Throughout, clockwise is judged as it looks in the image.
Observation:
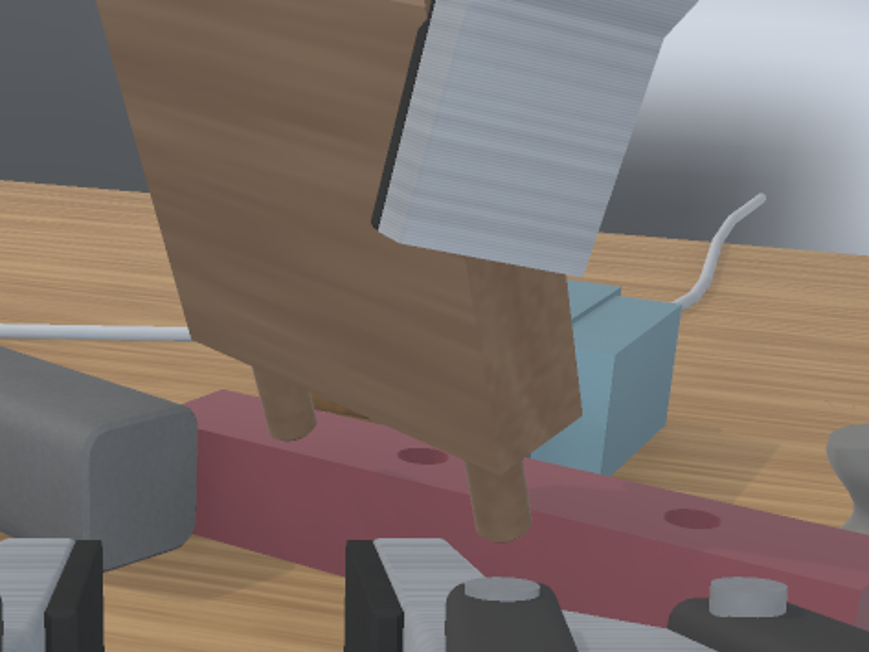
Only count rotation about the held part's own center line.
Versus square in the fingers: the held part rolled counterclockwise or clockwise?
Counterclockwise
